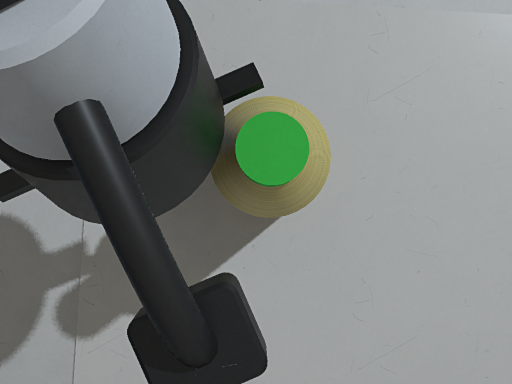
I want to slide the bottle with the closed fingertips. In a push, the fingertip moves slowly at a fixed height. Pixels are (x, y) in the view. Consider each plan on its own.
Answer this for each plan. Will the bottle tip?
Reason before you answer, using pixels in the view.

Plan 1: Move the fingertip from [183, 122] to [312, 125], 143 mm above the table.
Center of mass: [268, 162]
The push is 143 mm up, and the edge of the base is 27 mm past the center of mass.
Tipping takes table friction over about 0.2, and most tables have more.
Answer: Yes

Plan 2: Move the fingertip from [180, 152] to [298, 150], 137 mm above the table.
Center of mass: [268, 162]
The push is 137 mm up, and the edge of the base is 27 mm past the center of mass.
Tipping takes table friction over about 0.2, and most tables have more.
Answer: Yes
